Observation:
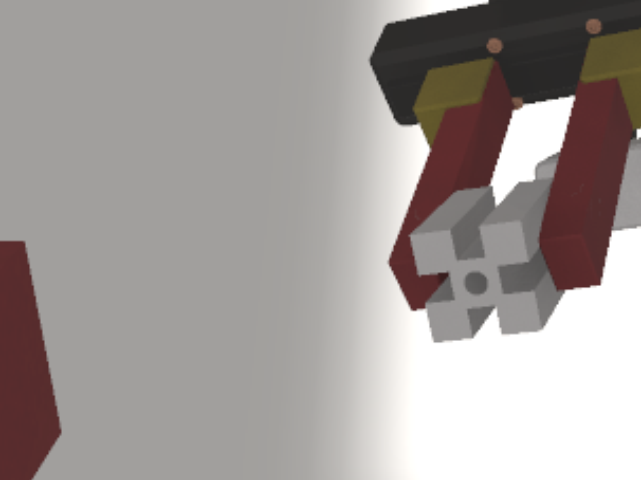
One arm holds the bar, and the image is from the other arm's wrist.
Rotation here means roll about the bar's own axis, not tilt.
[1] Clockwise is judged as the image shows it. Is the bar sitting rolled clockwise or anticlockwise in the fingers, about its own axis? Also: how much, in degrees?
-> clockwise, 2 degrees

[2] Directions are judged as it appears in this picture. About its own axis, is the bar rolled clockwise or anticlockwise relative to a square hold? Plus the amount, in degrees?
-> clockwise, 2 degrees

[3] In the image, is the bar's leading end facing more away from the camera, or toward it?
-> toward
